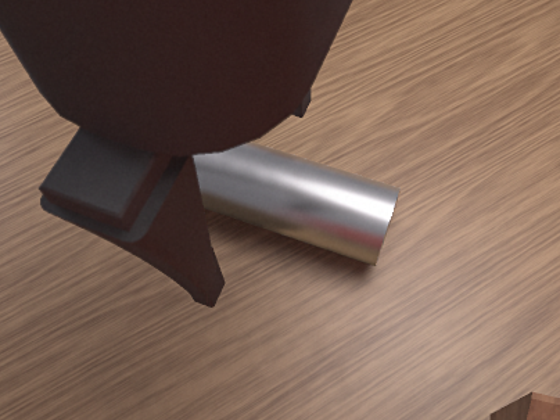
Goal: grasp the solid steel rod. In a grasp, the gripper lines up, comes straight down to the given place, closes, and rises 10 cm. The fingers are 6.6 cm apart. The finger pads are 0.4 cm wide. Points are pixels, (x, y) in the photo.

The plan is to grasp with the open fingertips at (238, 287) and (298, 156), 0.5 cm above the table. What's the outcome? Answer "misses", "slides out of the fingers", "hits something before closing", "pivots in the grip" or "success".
success
